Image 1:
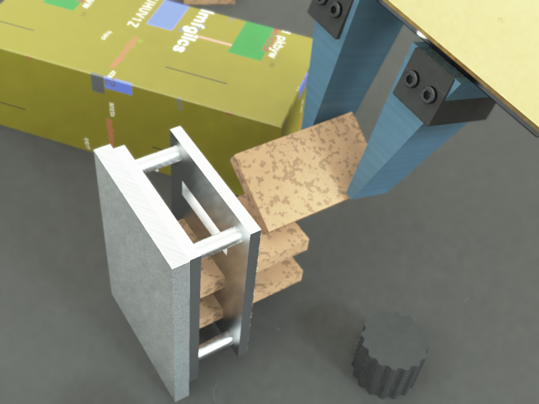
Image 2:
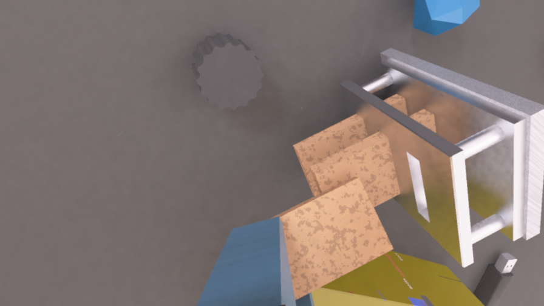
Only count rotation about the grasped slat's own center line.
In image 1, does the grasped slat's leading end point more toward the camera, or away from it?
Toward

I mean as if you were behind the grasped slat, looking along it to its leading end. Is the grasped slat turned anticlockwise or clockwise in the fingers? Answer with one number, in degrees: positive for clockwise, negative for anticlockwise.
-31
